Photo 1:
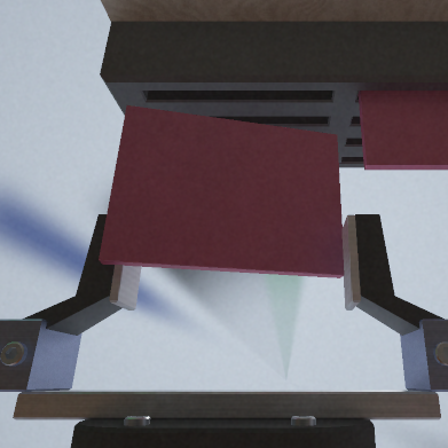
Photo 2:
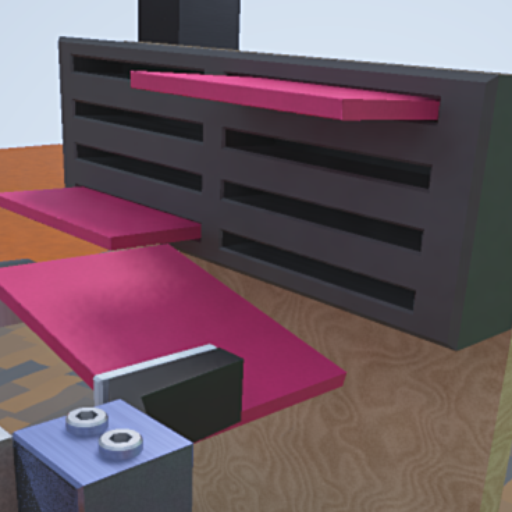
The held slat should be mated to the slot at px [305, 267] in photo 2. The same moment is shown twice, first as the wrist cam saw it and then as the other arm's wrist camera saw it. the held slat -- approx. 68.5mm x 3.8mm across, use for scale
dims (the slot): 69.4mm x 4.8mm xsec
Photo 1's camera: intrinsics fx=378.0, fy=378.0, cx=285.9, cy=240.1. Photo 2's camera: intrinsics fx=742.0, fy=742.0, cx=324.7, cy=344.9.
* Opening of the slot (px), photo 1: (238, 96)
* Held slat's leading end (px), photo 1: (237, 123)
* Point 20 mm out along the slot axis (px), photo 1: (235, 142)
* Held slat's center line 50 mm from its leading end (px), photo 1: (229, 269)
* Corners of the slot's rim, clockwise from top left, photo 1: (142, 91), (333, 91), (331, 101), (146, 101)
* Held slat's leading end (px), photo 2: (248, 308)
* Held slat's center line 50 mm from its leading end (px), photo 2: (64, 352)
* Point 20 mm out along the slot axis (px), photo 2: (249, 278)
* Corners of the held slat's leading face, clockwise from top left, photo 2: (168, 243), (347, 372), (343, 385), (166, 256)
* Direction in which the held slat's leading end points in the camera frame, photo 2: [0.67, -0.22, 0.71]
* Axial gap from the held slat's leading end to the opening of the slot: 18.6 mm
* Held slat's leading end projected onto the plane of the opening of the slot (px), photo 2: (299, 295)
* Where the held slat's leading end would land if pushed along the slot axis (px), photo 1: (239, 79)
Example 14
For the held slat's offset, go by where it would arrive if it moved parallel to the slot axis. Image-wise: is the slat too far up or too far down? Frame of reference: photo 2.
Too far down
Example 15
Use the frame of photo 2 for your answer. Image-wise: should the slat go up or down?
Up
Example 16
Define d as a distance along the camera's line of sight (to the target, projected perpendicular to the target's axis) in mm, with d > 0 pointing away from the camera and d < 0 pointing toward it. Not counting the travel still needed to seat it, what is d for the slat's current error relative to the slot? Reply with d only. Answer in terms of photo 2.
4.7
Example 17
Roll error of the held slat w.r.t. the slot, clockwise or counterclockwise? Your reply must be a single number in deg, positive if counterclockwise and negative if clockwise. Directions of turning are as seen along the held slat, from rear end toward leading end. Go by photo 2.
-12.6
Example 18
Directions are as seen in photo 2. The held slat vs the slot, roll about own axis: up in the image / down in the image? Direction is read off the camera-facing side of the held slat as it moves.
Down
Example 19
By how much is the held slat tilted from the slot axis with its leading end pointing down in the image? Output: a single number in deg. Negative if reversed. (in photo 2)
0.0
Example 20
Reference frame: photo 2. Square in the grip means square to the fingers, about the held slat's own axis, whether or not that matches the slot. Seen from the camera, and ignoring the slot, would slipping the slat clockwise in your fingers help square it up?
No
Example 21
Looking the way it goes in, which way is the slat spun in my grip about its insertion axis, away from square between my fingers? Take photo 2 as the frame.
Clockwise
